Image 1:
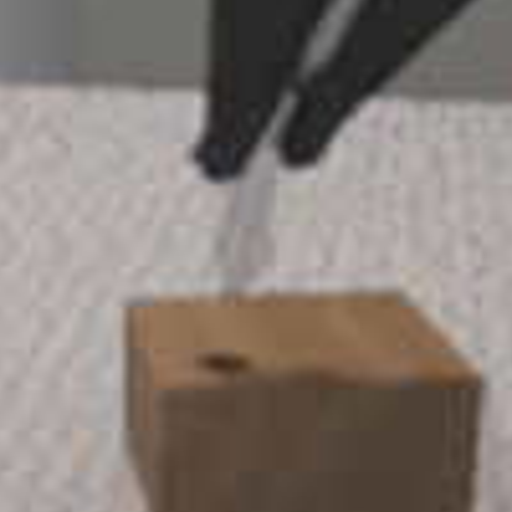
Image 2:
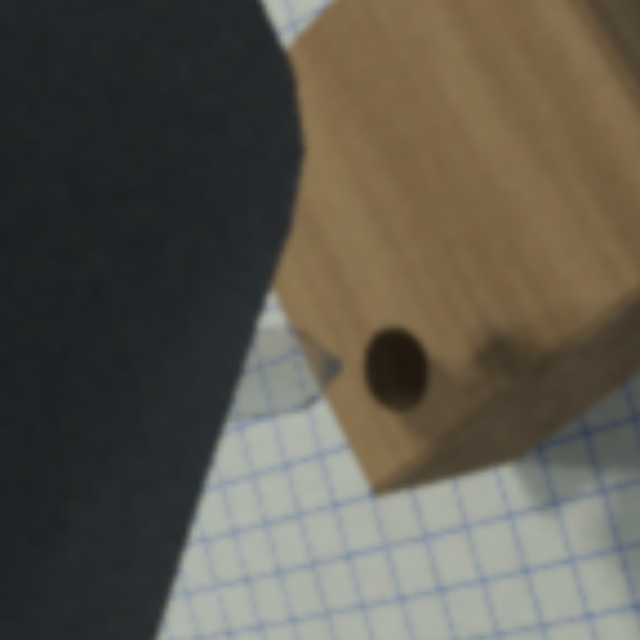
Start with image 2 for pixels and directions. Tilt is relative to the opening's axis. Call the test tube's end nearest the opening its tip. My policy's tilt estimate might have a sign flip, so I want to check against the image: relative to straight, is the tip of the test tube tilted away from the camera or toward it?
The tip is tilted away from the camera.
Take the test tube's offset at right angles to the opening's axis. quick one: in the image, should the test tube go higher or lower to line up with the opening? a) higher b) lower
b
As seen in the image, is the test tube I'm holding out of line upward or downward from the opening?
upward
